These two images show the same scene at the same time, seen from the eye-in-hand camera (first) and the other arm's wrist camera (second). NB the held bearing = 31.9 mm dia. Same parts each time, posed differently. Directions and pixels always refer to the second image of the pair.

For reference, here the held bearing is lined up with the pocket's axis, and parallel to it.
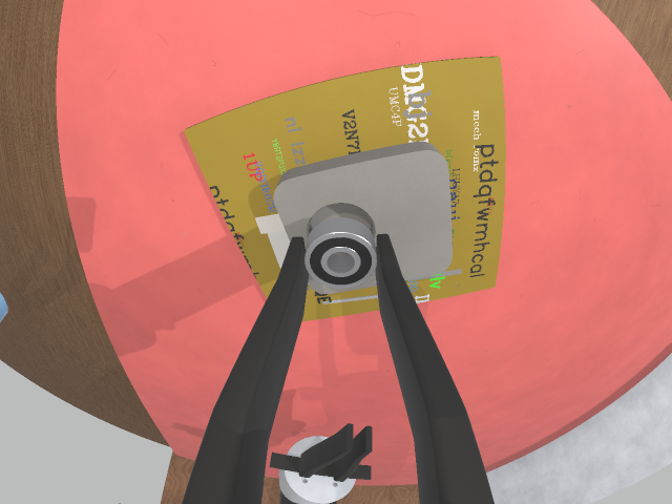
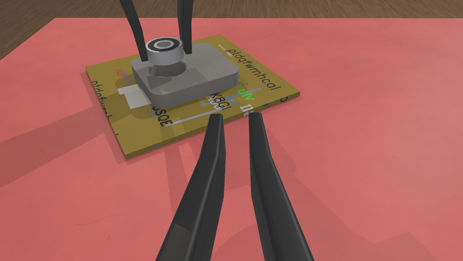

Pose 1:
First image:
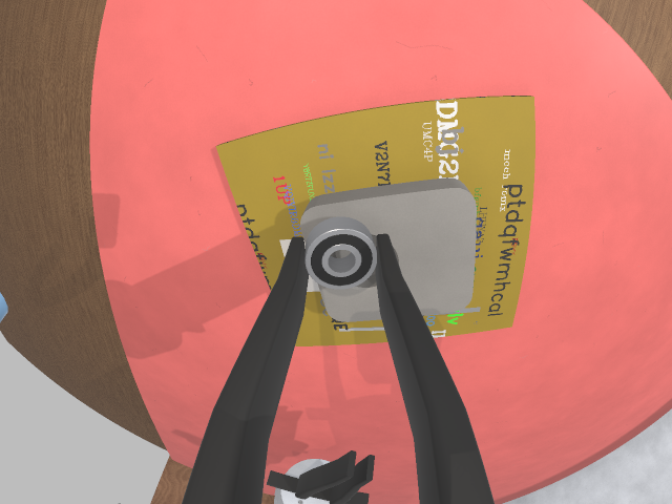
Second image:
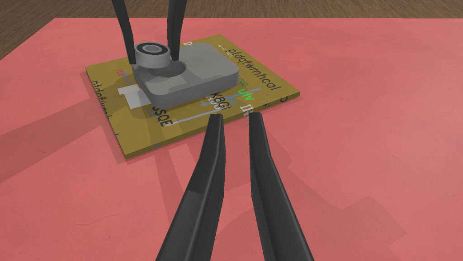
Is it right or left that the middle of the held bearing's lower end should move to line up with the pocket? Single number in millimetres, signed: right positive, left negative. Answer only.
+12.6
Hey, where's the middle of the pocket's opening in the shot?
(167, 68)
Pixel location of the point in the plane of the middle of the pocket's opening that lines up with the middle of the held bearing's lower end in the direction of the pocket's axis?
(152, 64)
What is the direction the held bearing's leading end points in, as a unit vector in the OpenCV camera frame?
[-0.17, 0.80, 0.57]
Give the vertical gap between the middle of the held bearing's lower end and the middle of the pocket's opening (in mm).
4.0 mm

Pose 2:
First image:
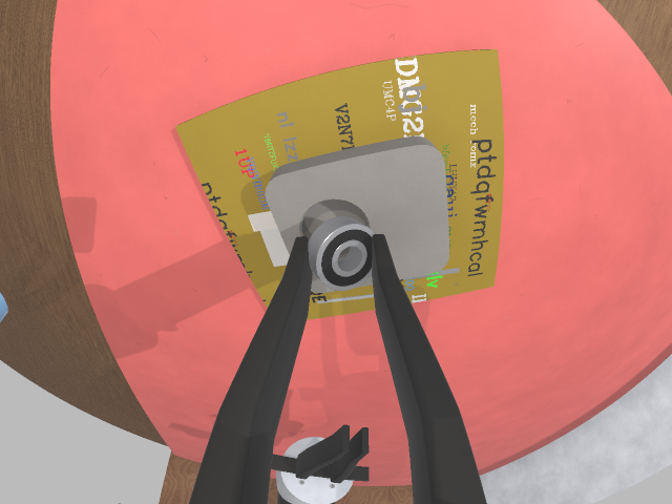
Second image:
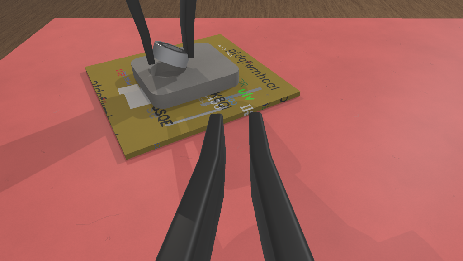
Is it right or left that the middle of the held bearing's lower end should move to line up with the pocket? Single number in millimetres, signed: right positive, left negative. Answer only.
-2.2
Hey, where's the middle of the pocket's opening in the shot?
(167, 68)
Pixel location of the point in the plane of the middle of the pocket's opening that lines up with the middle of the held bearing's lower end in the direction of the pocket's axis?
(170, 70)
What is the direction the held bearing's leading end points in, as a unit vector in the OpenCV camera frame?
[-0.36, 0.88, 0.32]
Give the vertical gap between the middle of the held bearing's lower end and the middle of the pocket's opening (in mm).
9.3 mm

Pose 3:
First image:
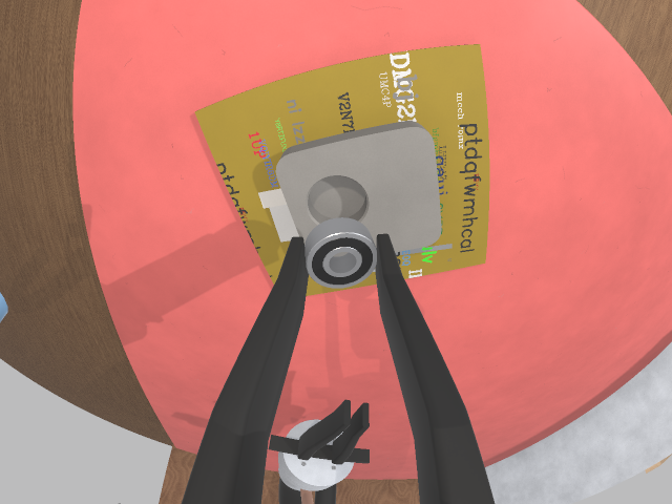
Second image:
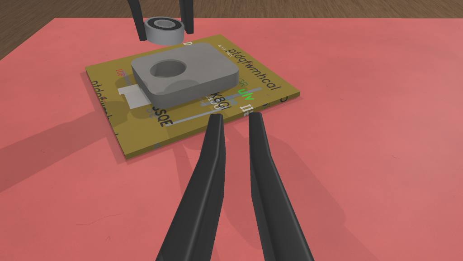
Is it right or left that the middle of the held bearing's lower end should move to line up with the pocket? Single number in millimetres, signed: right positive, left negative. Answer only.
-1.4
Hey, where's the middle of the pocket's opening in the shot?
(167, 68)
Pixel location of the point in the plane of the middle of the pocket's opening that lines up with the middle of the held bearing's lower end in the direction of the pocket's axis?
(169, 70)
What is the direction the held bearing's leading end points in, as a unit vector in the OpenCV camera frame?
[-0.15, 0.78, 0.61]
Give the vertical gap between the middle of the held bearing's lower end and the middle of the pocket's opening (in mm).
31.0 mm

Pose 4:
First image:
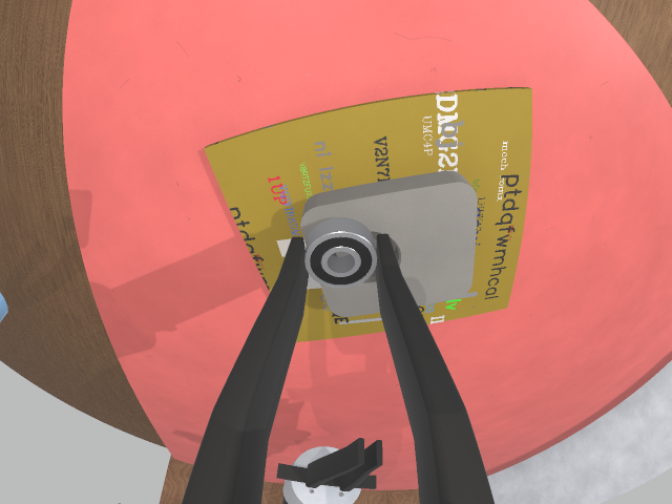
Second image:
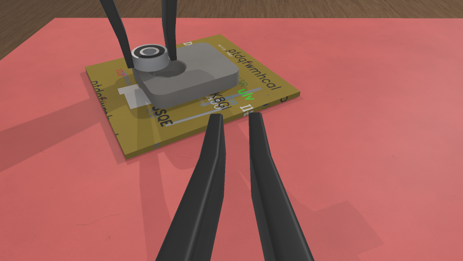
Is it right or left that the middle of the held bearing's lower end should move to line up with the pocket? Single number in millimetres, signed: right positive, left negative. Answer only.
+13.5
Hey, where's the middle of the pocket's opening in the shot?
(167, 68)
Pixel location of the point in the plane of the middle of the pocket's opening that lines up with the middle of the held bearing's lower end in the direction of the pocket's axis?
(151, 65)
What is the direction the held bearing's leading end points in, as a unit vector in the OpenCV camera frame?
[-0.02, 0.77, 0.63]
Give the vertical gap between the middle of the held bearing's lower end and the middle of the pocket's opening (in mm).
2.2 mm
